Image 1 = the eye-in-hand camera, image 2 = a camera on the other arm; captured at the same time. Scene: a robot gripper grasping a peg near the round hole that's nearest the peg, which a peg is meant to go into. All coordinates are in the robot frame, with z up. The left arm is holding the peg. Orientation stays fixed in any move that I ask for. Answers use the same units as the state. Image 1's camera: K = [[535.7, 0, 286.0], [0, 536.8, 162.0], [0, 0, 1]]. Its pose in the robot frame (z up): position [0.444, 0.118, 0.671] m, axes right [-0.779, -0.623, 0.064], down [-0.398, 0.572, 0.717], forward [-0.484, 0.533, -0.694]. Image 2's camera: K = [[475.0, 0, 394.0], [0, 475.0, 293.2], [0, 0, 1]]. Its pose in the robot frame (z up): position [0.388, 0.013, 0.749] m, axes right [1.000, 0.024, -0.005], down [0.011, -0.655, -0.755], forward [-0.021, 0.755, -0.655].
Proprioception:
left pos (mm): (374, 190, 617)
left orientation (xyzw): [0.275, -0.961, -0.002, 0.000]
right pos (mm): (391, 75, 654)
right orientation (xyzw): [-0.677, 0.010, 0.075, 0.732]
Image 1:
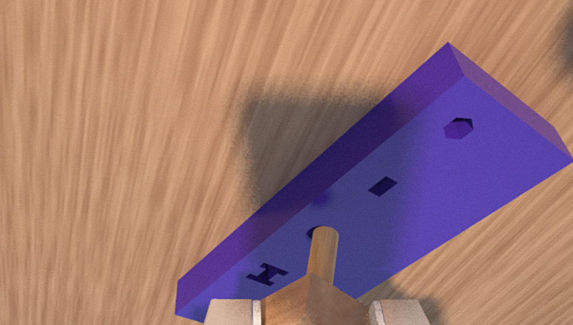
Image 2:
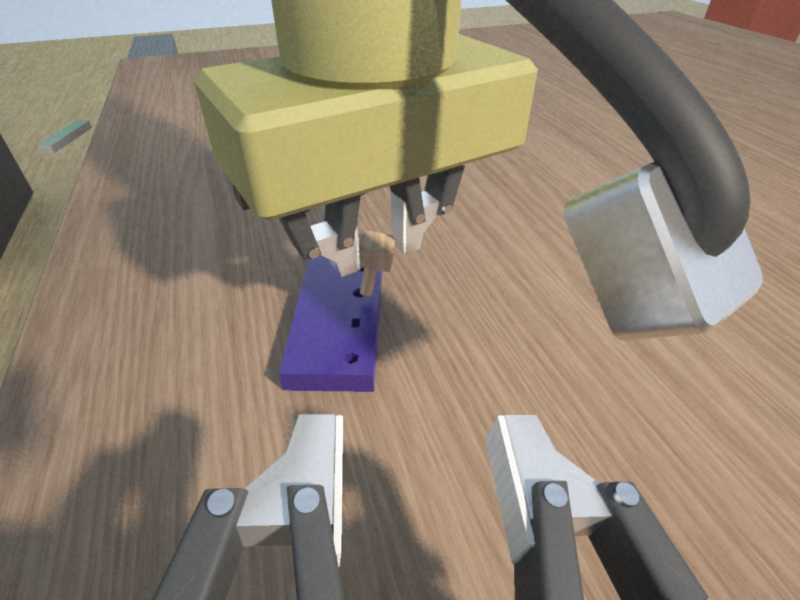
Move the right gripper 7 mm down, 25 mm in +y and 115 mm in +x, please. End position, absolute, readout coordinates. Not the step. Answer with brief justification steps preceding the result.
Now at (391, 75, 654)
Move by (115, 25, -7)
x: 391 + 115 = 506
y: 75 + 25 = 100
z: 654 - 7 = 647
Final answer: (506, 100, 647)

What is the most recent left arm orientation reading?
[0.275, -0.961, -0.002, 0.000]
